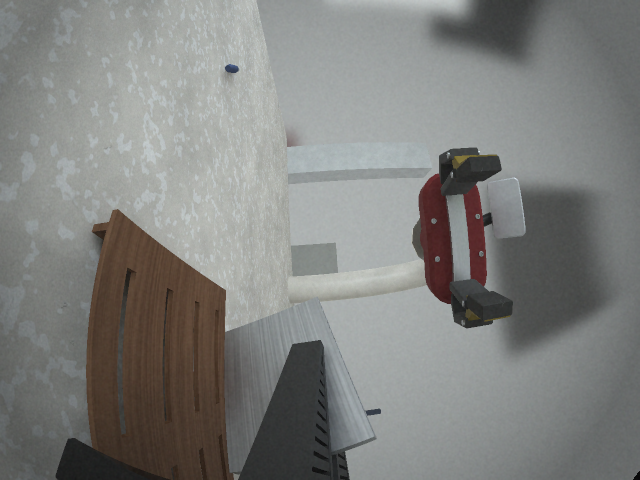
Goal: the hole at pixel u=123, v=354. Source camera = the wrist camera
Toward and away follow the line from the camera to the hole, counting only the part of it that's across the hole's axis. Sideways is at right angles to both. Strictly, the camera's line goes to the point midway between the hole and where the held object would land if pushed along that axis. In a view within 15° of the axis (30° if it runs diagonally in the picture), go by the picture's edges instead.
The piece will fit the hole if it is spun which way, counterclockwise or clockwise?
counterclockwise
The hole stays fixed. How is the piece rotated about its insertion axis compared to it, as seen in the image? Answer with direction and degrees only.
clockwise 35 degrees
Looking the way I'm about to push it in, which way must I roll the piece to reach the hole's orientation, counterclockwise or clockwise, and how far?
Counterclockwise, 35°.
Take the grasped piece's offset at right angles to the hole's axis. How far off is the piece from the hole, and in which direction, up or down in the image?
7.9 mm down
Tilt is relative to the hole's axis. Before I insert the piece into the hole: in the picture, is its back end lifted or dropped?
Lifted
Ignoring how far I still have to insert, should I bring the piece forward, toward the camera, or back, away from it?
I should bring it forward.
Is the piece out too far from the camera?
Yes
